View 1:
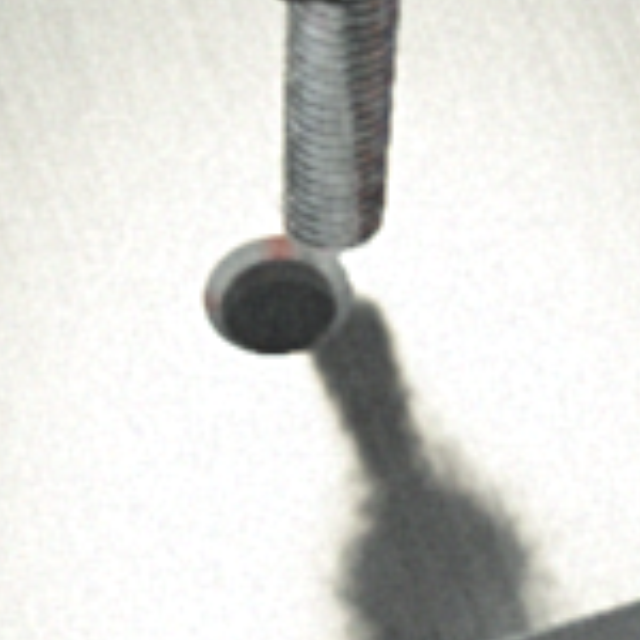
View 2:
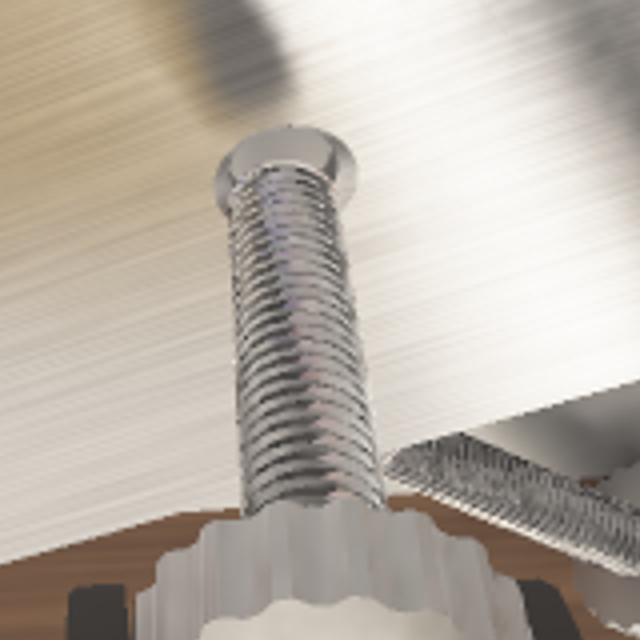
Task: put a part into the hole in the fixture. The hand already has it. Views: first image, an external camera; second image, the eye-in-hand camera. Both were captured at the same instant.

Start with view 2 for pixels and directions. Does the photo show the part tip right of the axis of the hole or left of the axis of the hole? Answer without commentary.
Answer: left
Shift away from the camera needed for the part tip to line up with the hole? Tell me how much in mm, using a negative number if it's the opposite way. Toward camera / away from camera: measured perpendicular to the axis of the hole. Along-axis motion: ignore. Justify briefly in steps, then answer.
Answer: View 2: leading end at [283, 203], hole at [285, 182]
View 1: leading end at [332, 217], hole at [277, 295]
Let g be the gap along the axis, d the offset away from view 2's camera, and s the offset to the right in view 2
s ≈ -0.8 mm
In view 2 it looks 2.1 mm out along the axis: 0.65 g + 0.76 d = 2.1
In view 1 it looks 6.9 mm across the axis (right is positive): -1.0 d + 0.04 s = 6.9
Solving: g = 11.3 mm, d = -6.9 mm
Answer: +6.9
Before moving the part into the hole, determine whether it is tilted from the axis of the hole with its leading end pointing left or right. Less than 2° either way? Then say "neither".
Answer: right
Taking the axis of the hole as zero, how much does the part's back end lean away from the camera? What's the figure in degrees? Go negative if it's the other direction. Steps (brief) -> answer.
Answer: If it were straight, the part would be seen about 41° from end-on
It's seen about 35° from end-on
Its back end leans 41 - 35 = 6° towards the camera, so its leading end points away from the camera
Answer: -6
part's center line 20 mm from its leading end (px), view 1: [338, 88]
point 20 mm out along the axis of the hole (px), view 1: [262, 184]
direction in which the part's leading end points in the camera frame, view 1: [-0.06, 0.67, 0.74]
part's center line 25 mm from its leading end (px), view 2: [299, 359]
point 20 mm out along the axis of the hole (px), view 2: [314, 303]
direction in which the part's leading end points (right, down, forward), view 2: [0.09, -0.50, 0.86]
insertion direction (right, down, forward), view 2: [-0.01, -0.58, 0.82]
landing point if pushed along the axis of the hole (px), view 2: [268, 138]
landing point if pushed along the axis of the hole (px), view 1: [339, 279]
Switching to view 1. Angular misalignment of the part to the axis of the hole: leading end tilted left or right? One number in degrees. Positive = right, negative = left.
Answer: -6
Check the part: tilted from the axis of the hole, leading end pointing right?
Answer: no
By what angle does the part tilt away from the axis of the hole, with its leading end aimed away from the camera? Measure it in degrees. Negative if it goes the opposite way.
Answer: -5
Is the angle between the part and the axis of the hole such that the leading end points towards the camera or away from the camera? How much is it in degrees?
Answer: 5° towards
